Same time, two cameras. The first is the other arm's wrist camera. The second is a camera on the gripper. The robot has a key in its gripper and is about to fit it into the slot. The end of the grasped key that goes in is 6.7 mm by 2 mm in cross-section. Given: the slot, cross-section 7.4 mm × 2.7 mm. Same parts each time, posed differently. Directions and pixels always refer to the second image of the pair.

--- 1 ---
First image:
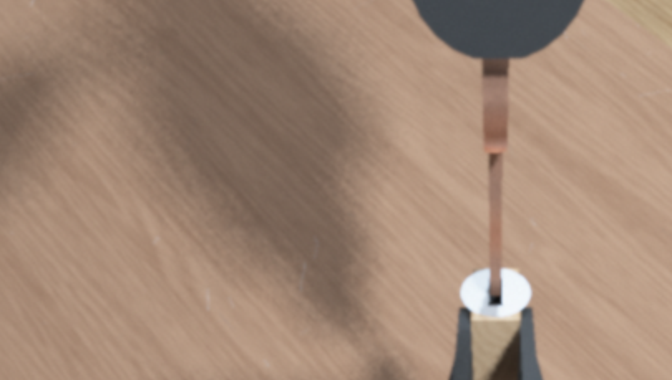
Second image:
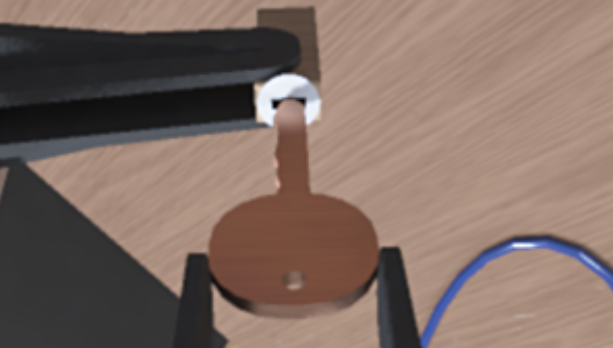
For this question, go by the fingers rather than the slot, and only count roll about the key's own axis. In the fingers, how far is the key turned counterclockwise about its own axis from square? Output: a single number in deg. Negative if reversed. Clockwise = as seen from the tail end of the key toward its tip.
0
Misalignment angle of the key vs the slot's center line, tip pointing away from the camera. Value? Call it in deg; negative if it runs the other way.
0
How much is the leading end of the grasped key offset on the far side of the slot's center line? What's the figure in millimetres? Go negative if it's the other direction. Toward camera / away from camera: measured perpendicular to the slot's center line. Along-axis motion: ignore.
0.0
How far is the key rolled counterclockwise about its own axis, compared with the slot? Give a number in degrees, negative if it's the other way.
0
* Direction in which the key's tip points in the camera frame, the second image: [0.00, -0.72, 0.70]

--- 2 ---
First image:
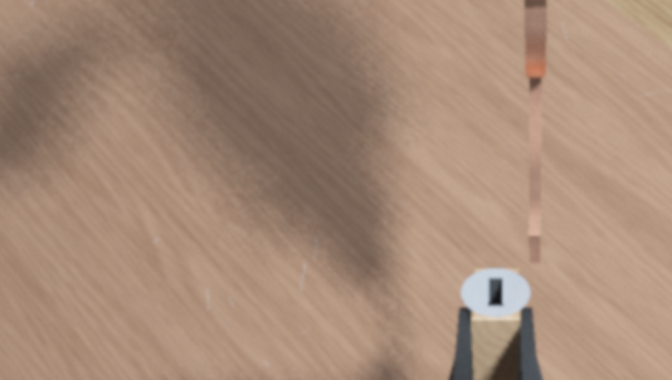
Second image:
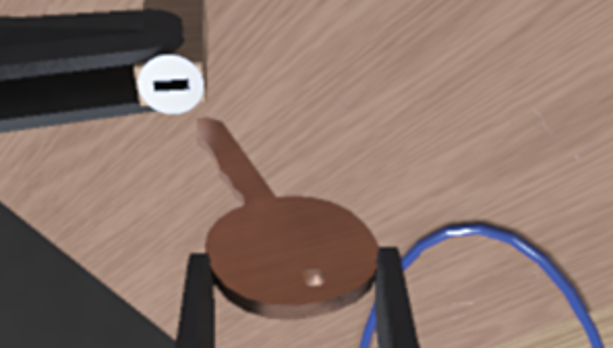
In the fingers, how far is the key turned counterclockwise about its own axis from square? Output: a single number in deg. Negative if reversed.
-3
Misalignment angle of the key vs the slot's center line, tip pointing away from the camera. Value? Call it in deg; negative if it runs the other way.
+5
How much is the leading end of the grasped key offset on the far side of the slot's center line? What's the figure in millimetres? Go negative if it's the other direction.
+6.3
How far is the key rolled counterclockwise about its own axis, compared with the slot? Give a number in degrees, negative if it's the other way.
-3
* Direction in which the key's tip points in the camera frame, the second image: [-0.38, -0.63, 0.67]

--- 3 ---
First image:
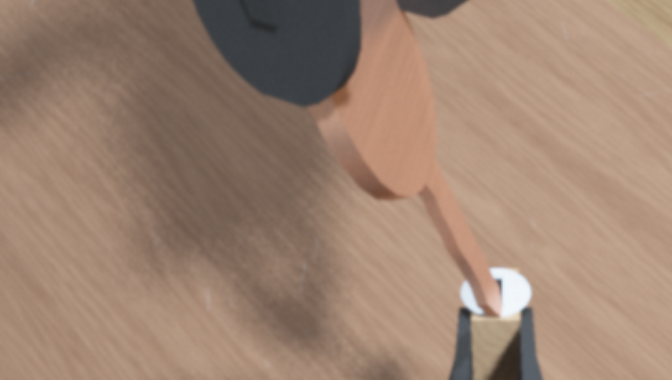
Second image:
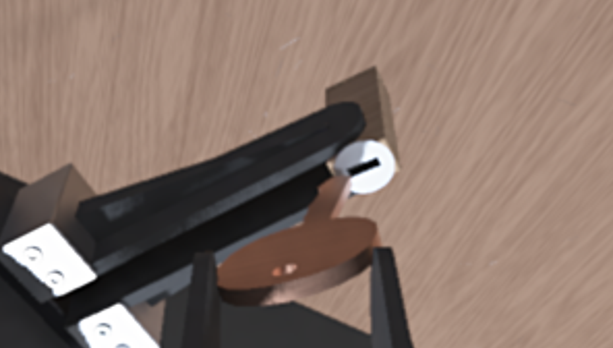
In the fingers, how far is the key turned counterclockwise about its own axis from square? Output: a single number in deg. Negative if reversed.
+15
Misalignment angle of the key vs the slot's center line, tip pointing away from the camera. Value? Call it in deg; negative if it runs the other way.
+17
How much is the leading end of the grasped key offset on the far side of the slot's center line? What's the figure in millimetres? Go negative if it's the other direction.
+2.4
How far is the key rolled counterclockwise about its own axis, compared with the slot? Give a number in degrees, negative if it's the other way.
-8
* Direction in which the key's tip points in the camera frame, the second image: [0.23, -0.43, 0.87]
